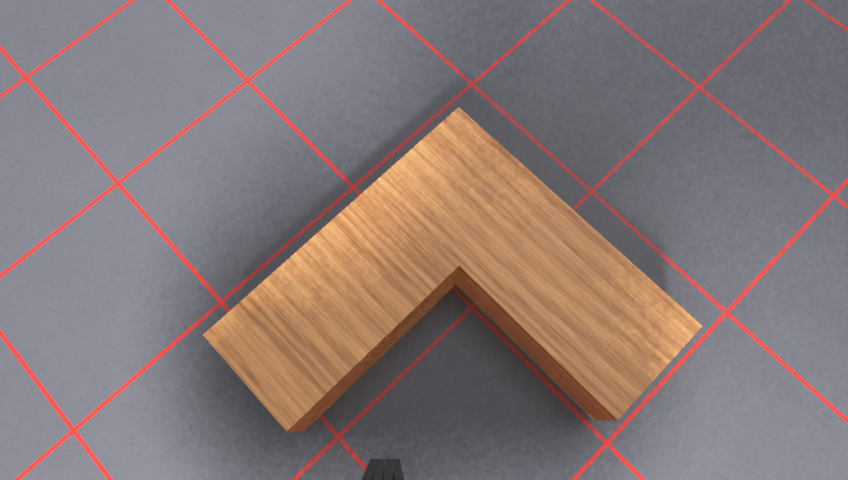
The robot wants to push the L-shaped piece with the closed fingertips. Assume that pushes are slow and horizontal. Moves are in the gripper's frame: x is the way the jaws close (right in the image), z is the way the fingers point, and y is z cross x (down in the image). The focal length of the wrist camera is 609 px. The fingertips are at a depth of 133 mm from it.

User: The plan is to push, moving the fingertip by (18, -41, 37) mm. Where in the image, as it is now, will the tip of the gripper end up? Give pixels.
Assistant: (465, 227)

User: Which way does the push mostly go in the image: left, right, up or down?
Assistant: up

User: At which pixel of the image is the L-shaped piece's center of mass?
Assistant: (450, 280)

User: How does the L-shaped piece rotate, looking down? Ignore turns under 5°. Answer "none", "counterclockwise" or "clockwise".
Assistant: none
